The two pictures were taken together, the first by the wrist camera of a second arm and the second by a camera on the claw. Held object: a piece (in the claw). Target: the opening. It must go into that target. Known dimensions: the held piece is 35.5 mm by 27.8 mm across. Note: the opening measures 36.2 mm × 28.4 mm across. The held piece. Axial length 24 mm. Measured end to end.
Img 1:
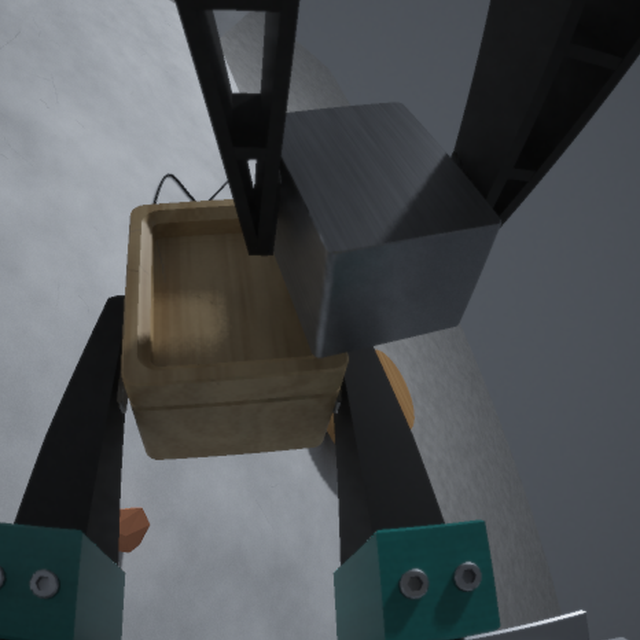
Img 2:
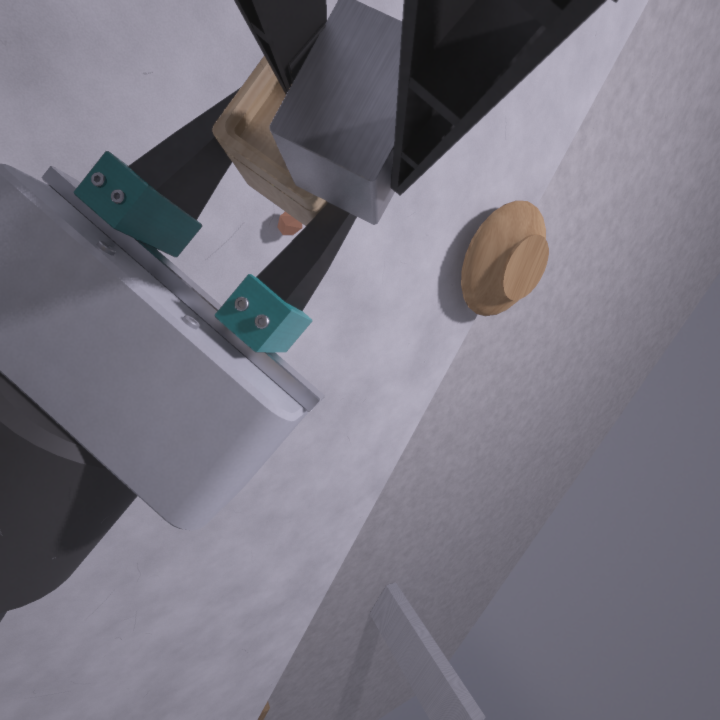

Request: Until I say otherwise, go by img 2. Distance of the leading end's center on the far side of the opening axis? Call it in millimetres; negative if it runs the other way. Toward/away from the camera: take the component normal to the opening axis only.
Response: -18

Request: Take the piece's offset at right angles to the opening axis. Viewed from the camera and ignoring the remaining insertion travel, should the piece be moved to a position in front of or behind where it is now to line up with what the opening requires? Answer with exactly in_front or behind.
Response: behind

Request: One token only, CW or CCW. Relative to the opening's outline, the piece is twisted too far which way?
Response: CCW

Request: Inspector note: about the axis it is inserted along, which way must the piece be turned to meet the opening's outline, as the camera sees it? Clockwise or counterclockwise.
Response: clockwise

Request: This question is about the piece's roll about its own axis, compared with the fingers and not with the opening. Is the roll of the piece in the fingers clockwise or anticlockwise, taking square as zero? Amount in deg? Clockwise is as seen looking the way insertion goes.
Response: Anticlockwise, 12 degrees

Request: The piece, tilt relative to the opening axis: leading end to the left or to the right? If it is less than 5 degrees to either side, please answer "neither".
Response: neither
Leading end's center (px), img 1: (355, 267)
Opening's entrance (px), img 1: (226, 274)
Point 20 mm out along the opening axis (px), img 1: (225, 188)
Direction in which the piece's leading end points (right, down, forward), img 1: [0.04, 0.64, 0.77]
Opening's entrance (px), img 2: (302, 105)
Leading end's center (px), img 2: (363, 151)
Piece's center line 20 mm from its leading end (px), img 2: (358, 99)
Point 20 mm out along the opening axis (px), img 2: (287, 45)
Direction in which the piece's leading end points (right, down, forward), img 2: [0.06, 0.04, 1.00]
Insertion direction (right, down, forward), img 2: [0.03, 0.02, 1.00]
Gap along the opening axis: 2 mm
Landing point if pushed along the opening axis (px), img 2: (363, 155)
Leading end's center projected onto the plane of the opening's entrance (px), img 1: (353, 275)
